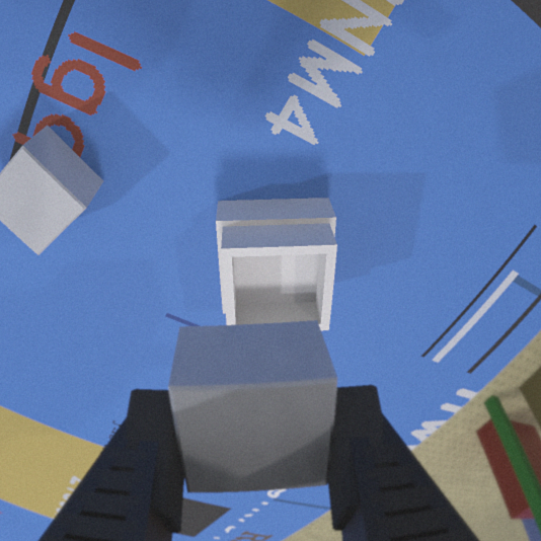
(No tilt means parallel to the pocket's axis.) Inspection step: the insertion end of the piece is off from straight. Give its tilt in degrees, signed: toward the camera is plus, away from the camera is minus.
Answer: -12°

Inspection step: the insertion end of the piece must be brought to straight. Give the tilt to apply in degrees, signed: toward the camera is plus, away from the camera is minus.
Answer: 12°

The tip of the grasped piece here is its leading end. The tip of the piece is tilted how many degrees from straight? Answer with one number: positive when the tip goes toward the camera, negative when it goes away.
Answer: -12°

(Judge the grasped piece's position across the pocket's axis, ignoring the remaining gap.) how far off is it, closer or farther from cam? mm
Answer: closer, 14.0 mm

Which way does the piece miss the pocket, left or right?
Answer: left

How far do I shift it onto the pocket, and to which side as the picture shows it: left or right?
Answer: 8.7 mm to the right

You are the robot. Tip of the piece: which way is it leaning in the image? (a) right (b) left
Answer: b
